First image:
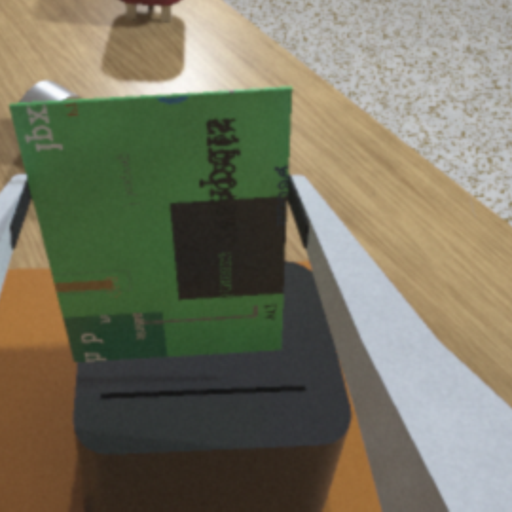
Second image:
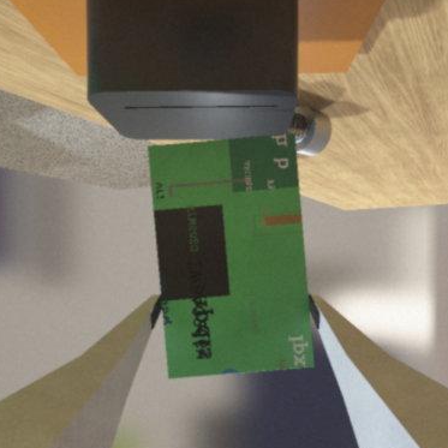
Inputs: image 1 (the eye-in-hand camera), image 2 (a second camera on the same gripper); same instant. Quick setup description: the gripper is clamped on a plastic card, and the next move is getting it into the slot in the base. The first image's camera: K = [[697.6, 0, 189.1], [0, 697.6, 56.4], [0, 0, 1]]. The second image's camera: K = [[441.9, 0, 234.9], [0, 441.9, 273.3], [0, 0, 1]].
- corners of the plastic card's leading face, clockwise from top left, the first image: (79, 359), (275, 347), (275, 350), (79, 362)
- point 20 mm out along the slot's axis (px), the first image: (207, 347)
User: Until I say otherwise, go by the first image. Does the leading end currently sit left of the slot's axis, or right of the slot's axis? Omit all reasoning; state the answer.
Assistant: left
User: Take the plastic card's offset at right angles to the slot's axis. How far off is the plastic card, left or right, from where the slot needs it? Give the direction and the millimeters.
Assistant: 7 mm left
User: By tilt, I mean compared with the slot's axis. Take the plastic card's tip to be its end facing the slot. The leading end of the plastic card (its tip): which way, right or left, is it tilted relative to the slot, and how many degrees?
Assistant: Right, 5°
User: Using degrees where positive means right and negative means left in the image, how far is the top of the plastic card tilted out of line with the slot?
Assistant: -5°
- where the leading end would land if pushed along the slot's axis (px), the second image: (221, 110)
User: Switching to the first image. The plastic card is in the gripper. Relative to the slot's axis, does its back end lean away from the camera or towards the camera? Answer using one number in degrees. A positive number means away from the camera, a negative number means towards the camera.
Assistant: -1
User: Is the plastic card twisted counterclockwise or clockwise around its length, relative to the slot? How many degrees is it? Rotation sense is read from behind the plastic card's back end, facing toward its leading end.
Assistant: 1° clockwise
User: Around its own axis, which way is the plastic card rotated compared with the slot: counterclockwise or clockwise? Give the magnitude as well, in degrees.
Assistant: 1° clockwise
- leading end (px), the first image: (177, 355)
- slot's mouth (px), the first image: (203, 392)
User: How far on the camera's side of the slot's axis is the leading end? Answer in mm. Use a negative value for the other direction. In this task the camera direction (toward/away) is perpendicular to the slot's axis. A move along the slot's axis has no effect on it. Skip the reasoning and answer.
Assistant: -3
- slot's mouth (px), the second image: (200, 106)
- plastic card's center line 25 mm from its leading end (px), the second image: (227, 208)
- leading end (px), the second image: (221, 139)
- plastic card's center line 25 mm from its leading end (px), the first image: (171, 295)
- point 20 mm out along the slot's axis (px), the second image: (201, 163)
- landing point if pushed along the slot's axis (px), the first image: (176, 377)
